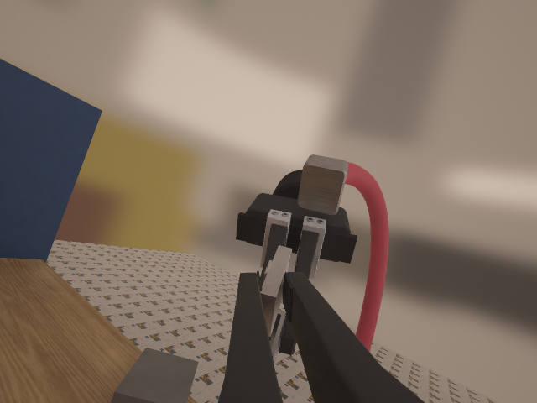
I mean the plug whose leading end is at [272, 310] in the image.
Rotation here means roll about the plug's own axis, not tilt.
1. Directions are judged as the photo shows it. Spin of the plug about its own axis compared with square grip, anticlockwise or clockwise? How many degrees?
clockwise, 21°
